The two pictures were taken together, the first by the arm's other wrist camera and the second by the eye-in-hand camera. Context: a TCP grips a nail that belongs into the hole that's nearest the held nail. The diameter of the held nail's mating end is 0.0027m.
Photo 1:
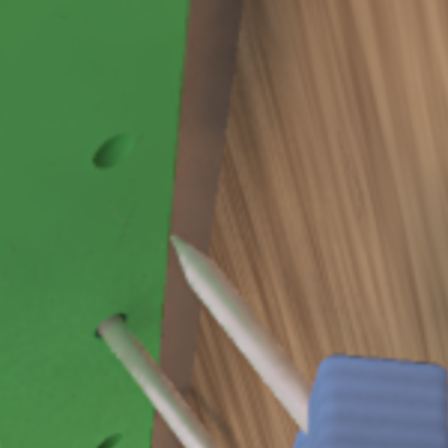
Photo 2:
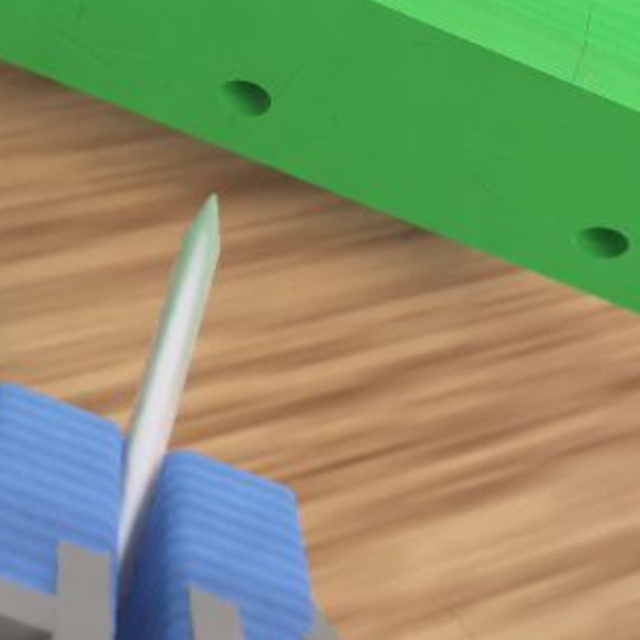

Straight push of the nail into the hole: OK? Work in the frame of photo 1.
Yes. It's lined up and straight, so guide it straight in.
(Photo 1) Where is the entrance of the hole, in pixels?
[113, 151]
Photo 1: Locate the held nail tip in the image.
[173, 236]
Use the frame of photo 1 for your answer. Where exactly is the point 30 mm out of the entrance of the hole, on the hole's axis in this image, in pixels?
[328, 423]
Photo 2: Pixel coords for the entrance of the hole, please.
[244, 98]
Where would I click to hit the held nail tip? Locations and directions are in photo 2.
[213, 196]
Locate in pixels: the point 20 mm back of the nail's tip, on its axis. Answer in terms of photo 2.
[142, 452]
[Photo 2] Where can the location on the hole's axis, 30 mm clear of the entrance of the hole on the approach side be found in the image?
[144, 468]
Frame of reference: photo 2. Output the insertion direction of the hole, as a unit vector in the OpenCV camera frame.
[0.26, -0.80, 0.54]
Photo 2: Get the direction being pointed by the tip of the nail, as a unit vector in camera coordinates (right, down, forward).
[0.26, -0.80, 0.54]
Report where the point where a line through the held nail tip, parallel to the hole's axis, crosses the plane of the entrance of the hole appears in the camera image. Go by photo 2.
[241, 94]
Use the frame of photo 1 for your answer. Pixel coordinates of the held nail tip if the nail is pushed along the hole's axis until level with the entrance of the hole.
[110, 155]
